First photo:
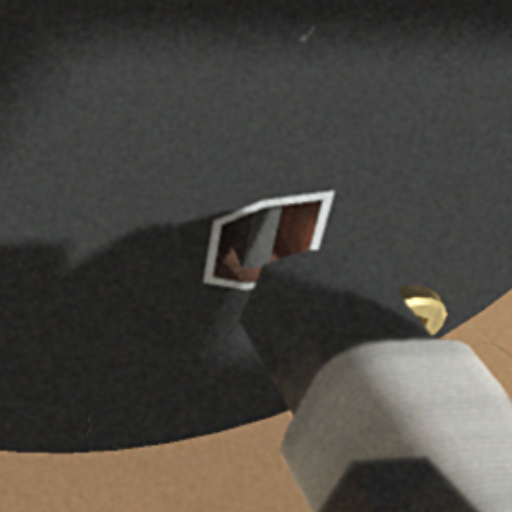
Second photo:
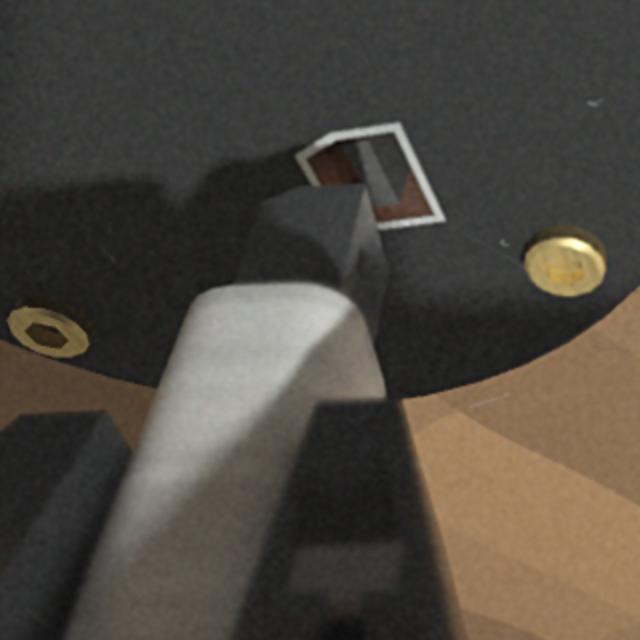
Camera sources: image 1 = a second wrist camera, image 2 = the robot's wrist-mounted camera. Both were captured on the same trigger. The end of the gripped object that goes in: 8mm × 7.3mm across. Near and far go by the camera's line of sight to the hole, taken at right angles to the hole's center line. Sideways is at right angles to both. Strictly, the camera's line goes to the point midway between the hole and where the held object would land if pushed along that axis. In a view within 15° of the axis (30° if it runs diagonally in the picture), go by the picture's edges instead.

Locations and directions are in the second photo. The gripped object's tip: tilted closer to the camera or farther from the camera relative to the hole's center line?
farther

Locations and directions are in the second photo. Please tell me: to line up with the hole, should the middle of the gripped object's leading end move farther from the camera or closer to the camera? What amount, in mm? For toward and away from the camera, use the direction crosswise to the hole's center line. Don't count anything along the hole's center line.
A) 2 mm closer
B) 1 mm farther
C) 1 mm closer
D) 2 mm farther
D

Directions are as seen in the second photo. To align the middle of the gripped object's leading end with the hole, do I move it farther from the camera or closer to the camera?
farther

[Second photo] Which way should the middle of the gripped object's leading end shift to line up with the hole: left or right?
right

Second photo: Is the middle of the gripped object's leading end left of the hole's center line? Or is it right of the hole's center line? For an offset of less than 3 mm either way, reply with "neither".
neither

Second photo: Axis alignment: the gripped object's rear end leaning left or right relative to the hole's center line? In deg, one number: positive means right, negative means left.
+3

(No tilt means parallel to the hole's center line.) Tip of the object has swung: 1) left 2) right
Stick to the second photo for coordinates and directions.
1

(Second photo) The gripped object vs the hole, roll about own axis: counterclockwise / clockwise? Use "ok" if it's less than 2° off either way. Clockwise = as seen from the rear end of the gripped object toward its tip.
clockwise

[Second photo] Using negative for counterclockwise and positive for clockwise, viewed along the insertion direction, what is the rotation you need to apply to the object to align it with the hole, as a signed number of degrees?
-11°

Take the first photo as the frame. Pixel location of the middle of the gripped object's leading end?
[295, 289]

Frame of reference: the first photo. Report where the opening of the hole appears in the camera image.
[264, 245]

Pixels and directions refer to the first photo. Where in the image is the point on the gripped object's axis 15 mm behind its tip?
[390, 434]

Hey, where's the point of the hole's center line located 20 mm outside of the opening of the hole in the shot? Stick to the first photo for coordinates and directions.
[349, 428]

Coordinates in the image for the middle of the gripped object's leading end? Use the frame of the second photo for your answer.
[326, 229]

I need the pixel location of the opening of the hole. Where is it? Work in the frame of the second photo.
[368, 181]

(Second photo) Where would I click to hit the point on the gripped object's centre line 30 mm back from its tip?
[222, 605]

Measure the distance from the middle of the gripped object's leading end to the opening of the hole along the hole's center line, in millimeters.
8 mm

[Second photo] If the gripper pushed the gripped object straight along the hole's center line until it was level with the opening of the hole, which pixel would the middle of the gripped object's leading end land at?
[351, 158]

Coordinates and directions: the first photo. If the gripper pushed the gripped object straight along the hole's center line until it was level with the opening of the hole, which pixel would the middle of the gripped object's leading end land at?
[264, 224]
